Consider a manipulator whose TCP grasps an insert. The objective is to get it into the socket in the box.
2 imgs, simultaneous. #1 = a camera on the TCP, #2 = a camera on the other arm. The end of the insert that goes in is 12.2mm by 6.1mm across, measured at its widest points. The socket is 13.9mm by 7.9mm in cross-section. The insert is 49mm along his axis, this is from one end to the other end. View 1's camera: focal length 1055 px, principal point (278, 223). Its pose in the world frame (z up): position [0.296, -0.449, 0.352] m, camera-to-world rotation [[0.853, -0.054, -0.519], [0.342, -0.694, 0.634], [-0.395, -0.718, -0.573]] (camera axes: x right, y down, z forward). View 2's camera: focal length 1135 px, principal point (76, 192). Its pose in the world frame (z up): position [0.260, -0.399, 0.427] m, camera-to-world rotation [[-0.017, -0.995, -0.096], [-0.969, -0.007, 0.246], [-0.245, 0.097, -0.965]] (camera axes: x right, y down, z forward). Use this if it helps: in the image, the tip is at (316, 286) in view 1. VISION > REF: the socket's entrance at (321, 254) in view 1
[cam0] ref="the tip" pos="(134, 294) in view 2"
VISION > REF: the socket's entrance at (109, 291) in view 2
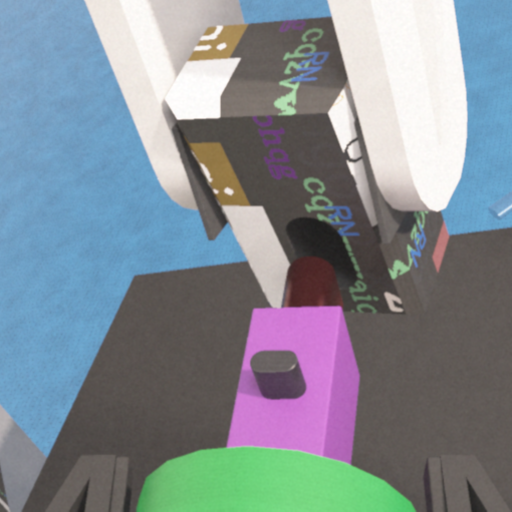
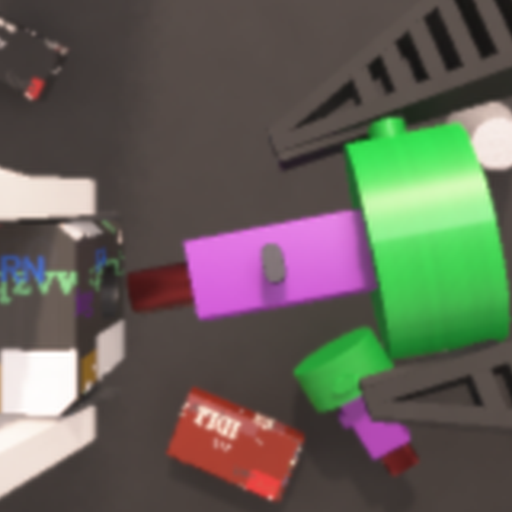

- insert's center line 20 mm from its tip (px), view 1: (297, 417)
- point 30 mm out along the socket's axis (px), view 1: (241, 452)
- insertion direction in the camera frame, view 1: [0.32, -0.72, 0.61]
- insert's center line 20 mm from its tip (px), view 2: (270, 269)
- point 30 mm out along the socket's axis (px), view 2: (321, 295)
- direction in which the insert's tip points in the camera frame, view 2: [-0.96, 0.19, 0.18]
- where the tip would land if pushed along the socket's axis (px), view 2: (112, 293)
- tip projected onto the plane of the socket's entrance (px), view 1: (323, 267)
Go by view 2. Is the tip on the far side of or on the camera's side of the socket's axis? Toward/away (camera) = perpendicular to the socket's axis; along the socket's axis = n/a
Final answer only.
far side
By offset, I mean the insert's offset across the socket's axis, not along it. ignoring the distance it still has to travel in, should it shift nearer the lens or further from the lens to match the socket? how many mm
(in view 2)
nearer the lens, 3 mm
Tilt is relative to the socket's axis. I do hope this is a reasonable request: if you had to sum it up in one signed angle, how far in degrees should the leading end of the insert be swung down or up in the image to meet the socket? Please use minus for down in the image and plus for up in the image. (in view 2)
+11.3°
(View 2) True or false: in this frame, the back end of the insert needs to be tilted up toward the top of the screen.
False
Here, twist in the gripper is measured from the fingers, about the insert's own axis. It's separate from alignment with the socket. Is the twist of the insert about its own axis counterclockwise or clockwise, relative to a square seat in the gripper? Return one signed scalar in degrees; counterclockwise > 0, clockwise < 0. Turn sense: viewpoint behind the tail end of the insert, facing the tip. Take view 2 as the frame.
12.2
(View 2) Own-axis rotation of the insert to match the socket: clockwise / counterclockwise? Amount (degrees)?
7.1° counterclockwise
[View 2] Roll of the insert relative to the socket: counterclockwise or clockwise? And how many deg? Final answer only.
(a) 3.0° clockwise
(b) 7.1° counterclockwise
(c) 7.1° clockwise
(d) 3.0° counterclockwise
c
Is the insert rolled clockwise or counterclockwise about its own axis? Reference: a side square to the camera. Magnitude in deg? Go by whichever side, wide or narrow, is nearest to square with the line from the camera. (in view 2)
3.7° clockwise
